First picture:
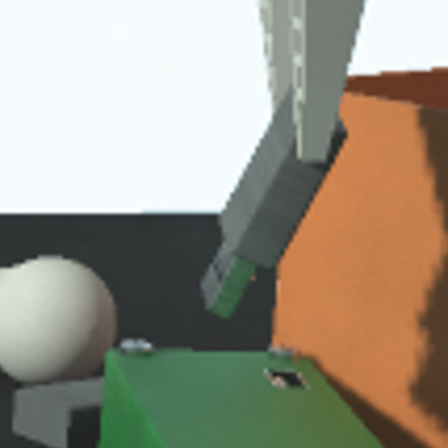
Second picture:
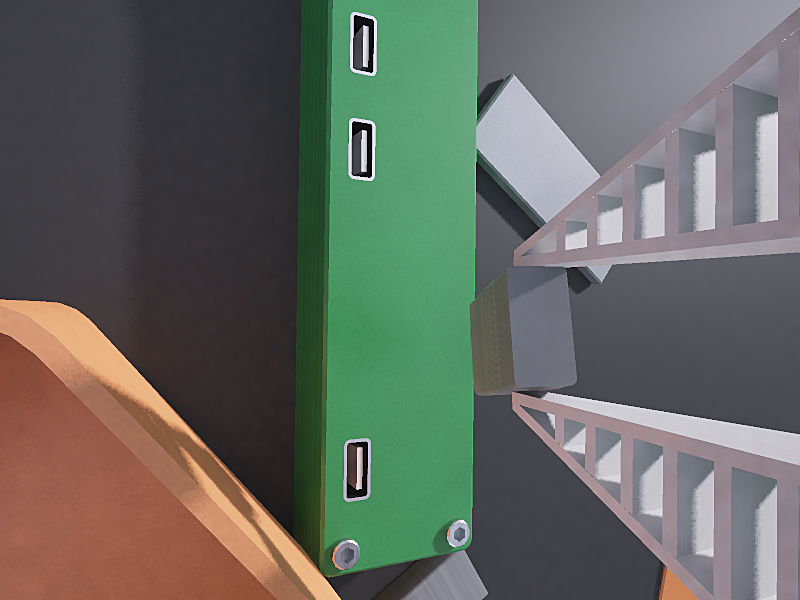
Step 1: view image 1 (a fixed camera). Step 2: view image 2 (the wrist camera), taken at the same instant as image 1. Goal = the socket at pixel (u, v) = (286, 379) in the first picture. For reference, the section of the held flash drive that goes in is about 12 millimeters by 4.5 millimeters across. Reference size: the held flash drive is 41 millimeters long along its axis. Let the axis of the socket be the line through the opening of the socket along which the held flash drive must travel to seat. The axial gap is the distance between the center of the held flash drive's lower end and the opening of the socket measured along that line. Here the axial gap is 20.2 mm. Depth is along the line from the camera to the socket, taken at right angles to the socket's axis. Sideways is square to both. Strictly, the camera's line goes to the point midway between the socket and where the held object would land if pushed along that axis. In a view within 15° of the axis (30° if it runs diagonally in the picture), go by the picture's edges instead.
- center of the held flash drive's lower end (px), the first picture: (214, 302)
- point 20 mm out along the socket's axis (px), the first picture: (294, 276)
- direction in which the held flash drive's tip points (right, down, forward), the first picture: [-0.48, 0.86, 0.17]
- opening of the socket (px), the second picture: (357, 469)
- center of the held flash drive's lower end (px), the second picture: (481, 354)
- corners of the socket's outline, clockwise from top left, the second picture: (347, 443), (368, 441), (367, 495), (346, 498)
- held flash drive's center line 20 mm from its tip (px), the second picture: (505, 342)
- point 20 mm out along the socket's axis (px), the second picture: (394, 495)
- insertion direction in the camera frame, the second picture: [-0.44, 0.01, 0.90]
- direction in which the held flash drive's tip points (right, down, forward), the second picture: [-0.07, 0.20, 0.98]
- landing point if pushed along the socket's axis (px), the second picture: (435, 347)
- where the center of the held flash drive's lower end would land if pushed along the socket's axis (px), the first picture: (206, 412)
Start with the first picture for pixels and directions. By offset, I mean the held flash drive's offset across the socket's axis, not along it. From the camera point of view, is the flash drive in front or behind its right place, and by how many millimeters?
In front, 30.9 mm
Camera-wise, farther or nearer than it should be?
Nearer
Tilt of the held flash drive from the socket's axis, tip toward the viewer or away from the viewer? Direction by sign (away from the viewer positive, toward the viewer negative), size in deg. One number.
7
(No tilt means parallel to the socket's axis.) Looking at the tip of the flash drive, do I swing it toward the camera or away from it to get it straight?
Toward
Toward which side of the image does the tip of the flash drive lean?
Left
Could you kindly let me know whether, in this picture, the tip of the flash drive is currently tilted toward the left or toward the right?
The tip is tilted toward the left.
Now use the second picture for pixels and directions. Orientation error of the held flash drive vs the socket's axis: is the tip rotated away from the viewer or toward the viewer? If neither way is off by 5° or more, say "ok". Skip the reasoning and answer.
away
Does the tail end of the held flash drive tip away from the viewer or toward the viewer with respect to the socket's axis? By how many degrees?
24° toward
